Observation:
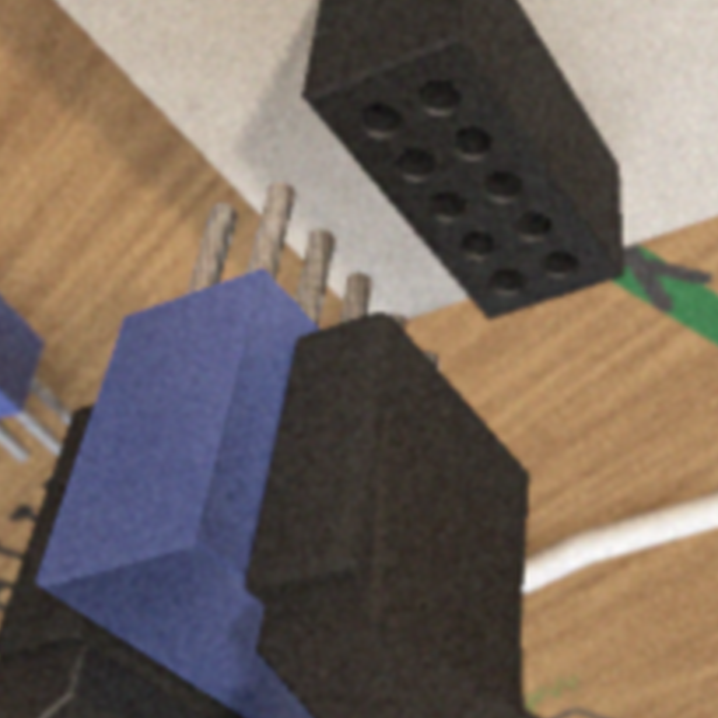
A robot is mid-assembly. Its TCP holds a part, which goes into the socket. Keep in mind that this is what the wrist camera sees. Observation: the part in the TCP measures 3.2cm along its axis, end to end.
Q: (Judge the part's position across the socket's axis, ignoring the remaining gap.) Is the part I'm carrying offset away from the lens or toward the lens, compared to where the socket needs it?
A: It's offset away from the lens.
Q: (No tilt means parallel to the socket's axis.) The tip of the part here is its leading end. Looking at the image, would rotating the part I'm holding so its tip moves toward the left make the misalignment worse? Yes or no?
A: No
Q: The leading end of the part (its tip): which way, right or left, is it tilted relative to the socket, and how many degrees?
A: Right, 2°
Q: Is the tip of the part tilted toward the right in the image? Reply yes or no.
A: yes
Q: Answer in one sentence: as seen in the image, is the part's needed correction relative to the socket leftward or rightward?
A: Its needed correction is rightward.
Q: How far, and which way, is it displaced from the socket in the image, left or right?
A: 10 mm left
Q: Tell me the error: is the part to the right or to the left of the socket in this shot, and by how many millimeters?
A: To the left, 10 millimeters
